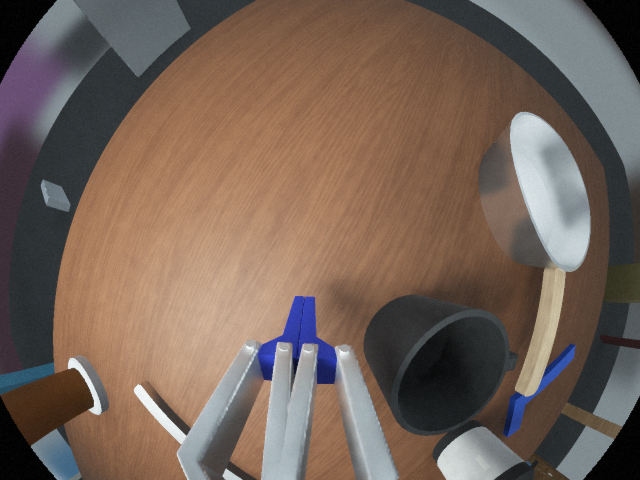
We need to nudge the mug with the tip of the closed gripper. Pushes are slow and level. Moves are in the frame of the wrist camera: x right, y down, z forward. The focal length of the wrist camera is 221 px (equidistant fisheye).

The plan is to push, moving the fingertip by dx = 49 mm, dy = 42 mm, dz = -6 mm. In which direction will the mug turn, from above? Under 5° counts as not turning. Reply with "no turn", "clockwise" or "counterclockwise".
counterclockwise

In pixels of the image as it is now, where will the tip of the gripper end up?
(381, 368)

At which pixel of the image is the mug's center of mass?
(432, 353)

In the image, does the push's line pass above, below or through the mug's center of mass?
Below it

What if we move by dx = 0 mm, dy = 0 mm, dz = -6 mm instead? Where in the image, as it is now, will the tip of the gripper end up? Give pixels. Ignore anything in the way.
(304, 312)
